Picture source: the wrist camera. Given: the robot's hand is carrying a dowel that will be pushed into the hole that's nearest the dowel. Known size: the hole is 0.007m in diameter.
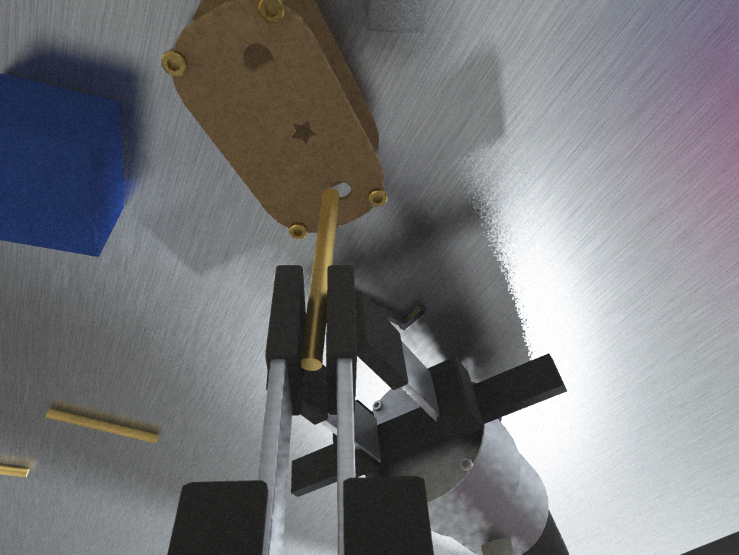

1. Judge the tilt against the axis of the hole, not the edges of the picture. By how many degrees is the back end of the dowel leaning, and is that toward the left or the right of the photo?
3.9°, toward the left.

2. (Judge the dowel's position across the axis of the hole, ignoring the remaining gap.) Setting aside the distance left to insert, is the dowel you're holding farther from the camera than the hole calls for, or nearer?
Nearer

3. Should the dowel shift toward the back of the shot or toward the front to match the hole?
Toward the back

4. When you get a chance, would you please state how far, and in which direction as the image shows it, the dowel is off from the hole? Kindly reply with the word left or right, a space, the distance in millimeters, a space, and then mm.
left 3 mm

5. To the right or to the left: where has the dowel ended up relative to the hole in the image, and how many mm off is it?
To the left, 3 mm

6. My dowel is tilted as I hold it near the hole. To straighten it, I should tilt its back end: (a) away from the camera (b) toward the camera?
b

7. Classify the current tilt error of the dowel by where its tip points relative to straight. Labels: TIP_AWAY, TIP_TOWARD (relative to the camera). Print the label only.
TIP_TOWARD
